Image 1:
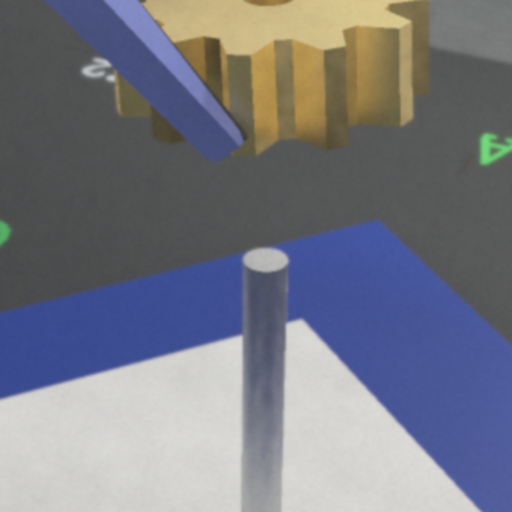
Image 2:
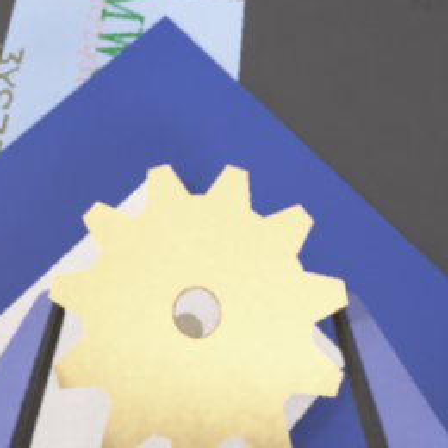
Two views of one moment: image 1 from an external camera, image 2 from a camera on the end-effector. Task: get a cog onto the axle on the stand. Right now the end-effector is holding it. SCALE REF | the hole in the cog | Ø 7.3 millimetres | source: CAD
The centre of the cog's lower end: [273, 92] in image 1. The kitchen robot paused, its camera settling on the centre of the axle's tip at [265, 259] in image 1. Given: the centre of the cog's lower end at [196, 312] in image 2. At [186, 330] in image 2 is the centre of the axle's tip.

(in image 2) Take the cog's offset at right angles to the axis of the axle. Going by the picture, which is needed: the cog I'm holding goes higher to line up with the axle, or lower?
lower

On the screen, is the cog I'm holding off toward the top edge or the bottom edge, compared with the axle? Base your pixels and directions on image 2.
top

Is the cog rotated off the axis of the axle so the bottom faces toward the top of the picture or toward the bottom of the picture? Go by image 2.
Up

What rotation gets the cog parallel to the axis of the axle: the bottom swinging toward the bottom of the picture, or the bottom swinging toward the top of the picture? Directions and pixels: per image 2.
Down

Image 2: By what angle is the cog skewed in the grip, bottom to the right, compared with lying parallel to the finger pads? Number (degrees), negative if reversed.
0

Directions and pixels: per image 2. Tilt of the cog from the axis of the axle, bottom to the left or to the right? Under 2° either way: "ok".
Right

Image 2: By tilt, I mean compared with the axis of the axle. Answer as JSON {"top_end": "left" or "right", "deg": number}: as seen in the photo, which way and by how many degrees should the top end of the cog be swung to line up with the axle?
{"top_end": "right", "deg": 4}
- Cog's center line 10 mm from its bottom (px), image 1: [270, 24]
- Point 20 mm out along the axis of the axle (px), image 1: [267, 141]
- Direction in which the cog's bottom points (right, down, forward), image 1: [0.01, 0.88, 0.48]
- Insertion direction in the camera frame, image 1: [-0.06, 0.83, 0.55]
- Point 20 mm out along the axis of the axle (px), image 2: [192, 322]
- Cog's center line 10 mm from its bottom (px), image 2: [196, 312]
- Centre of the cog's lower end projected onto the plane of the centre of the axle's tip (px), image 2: [188, 326]
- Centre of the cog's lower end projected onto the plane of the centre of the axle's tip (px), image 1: [269, 261]

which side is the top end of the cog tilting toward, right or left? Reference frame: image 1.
left

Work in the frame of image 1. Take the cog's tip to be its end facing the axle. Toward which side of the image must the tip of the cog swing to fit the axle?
Left
